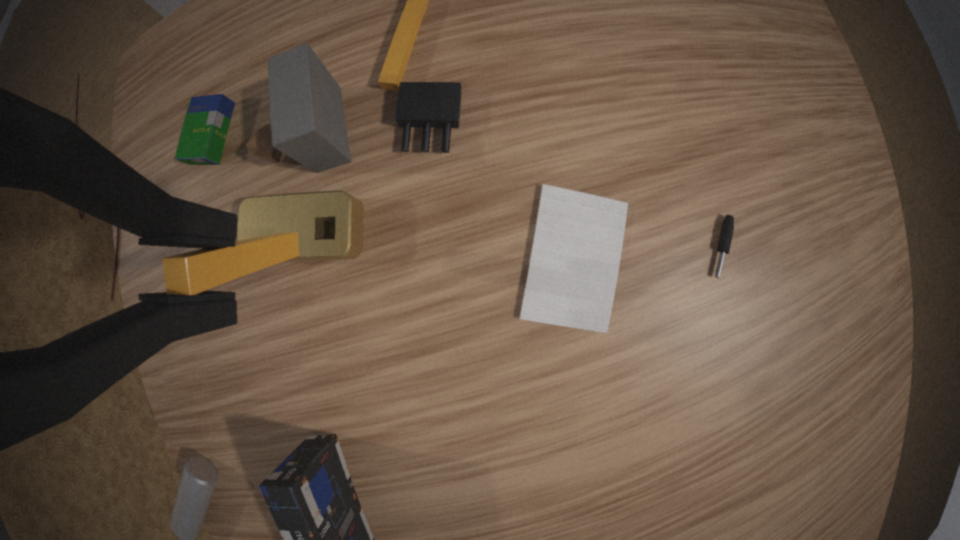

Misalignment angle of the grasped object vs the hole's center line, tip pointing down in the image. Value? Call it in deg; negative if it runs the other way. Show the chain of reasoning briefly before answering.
Tip at [288, 244]
50 mm back along its center line: [227, 261]
If it were straight, that would be at [225, 235]
The difference has a component of 24.5 px down in the image
At about 2.81 px/mm, that's 24.5 / 2.81 = 8.7 mm
Its rear end leans asin(8.7 / 50) = 10° that way, so its tip points up in the image
=> -10
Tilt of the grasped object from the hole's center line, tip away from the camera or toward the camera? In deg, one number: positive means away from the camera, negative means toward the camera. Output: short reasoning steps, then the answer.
Tip at [288, 244]
50 mm back along its center line: [227, 261]
If it were straight, that would be at [225, 235]
The difference has a component of 4.6 px toward the camera
At about 2.06 px/mm, that's 4.6 / 2.06 = 2.2 mm
Its rear end leans asin(2.2 / 50) = 3° that way, so its tip points away from the camera
=> 3
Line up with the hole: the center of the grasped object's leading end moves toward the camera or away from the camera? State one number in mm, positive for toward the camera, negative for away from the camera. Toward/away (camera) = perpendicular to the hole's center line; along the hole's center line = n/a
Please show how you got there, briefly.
Tip at [288, 244], hole at [325, 228]
Gap along the axis ≈ 29.8 mm
Pushed straight in, it lands at [313, 247]
Its miss has a component of 7.3 px away from the camera
Scale that way ≈ 1.62 px/mm
Offset = 7.3 / 1.62 = 4.5 mm
=> 4.5
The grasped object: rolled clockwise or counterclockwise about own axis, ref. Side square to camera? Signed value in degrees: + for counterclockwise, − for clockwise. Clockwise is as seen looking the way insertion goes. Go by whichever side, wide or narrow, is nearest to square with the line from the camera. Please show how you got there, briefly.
Across its tip, its midline runs from [287, 232] to [289, 255]
Square to the camera, that would run from [285, 232] to [291, 255]
So it's rolled about 11° clockwise
=> -11
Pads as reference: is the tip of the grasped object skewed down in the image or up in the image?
up
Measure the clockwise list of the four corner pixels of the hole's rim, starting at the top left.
[315, 217], [335, 216], [335, 239], [314, 239]
